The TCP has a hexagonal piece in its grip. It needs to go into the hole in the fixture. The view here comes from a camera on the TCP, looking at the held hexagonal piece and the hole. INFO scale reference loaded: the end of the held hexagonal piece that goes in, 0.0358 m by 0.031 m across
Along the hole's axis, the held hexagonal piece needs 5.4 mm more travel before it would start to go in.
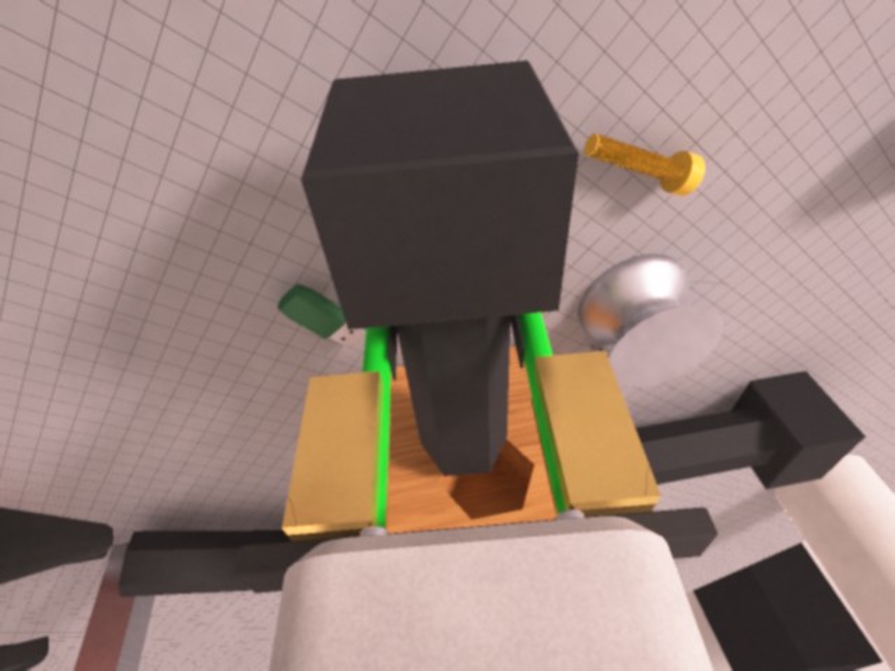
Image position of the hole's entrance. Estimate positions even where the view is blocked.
[486, 473]

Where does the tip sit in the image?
[463, 440]

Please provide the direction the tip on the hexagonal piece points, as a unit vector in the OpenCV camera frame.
[0.07, 0.69, 0.72]

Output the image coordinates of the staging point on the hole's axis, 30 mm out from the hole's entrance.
[485, 432]

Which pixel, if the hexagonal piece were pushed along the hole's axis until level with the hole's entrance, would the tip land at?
[464, 447]

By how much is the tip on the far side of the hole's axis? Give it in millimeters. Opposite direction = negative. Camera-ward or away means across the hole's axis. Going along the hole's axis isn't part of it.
13

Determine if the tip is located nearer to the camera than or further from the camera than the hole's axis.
Further

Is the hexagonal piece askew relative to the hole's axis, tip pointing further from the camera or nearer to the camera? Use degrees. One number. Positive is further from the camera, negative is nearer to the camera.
0

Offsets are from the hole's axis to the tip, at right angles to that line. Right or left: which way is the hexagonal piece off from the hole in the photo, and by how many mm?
Left, 8 mm

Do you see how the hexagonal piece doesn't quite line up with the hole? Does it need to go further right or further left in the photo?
It needs to go further right.

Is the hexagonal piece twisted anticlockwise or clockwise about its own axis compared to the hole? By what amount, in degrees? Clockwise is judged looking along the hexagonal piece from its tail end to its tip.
7° clockwise

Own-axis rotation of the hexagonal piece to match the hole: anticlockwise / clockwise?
Anticlockwise

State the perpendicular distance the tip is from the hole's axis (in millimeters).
15
